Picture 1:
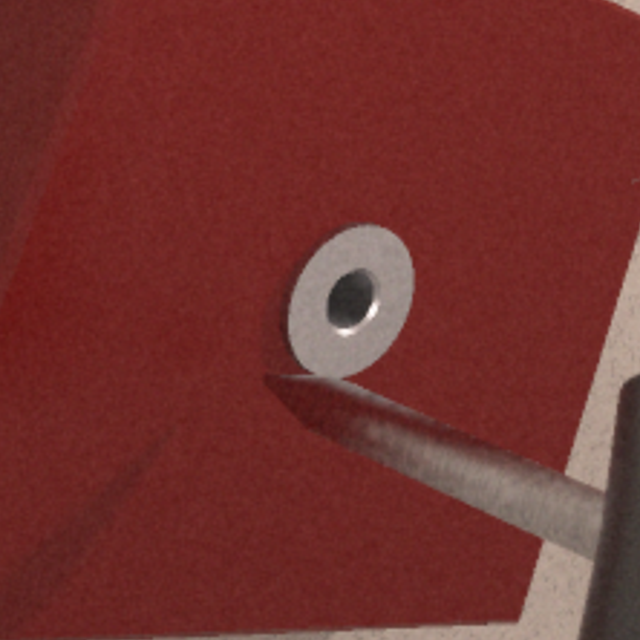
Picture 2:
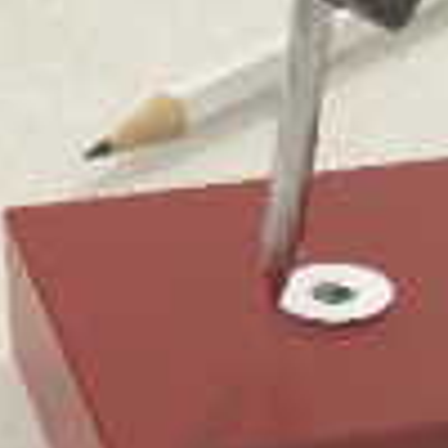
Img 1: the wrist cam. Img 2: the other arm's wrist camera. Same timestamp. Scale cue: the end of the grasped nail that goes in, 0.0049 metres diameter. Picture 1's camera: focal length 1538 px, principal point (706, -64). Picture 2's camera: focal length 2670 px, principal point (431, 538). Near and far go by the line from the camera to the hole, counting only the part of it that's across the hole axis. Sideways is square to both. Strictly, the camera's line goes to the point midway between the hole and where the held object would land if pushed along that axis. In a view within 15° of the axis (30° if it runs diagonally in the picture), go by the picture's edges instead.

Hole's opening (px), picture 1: (353, 301)
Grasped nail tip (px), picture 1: (264, 378)
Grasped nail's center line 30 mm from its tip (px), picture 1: (530, 496)
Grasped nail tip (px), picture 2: (274, 308)
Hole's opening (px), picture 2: (333, 291)
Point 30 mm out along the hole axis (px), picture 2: (334, 63)
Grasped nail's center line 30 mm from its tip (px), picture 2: (305, 71)
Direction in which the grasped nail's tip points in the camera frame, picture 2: [-0.15, 0.86, 0.50]
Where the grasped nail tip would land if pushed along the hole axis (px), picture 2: (274, 329)
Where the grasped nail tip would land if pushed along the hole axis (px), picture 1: (246, 368)
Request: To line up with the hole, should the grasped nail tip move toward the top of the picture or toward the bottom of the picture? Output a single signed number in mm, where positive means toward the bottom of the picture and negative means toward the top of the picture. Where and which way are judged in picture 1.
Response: -9.3
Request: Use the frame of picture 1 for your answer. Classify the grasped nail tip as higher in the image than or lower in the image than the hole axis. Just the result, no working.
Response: Lower
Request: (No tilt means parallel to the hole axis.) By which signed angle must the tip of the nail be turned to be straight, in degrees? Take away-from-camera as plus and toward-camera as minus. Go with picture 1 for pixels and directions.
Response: +7°
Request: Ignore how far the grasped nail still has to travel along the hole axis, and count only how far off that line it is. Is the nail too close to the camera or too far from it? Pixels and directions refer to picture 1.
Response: Too close
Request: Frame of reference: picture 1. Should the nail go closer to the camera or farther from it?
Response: Farther
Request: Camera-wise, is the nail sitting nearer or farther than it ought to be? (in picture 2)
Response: nearer
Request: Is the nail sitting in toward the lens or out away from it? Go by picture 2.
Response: in
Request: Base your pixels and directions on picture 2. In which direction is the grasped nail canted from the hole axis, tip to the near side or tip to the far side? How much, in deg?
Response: Near side, 3°
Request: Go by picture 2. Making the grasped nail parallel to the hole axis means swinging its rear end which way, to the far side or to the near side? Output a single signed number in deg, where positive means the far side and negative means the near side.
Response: -3
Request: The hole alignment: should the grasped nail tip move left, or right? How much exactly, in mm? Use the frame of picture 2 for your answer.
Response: Right, 7.2 mm
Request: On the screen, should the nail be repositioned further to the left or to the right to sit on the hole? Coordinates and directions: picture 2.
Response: It should be repositioned further to the right.
